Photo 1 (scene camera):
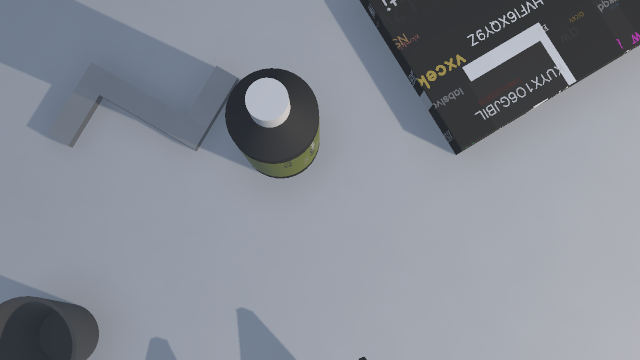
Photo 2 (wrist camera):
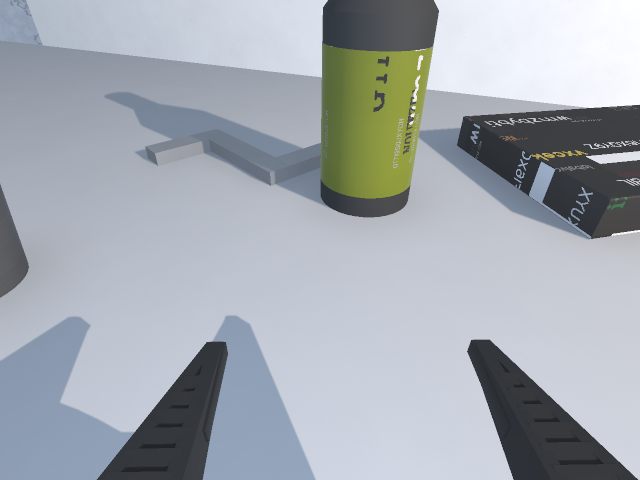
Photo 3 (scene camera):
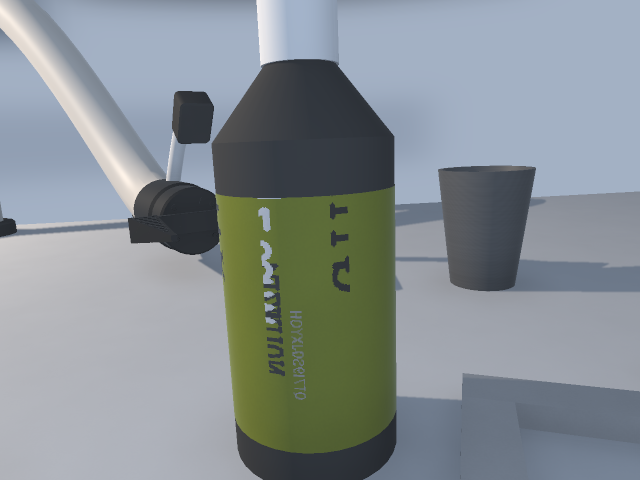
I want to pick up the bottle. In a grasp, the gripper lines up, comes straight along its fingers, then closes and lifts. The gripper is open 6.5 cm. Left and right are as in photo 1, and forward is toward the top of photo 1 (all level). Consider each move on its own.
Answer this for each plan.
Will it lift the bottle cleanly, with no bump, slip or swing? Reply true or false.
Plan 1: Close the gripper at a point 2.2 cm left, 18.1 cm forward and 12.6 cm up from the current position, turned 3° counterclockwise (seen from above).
false
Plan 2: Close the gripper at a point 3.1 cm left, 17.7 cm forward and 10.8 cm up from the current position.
false
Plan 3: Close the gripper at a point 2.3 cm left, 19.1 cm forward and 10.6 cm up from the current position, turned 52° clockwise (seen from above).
true
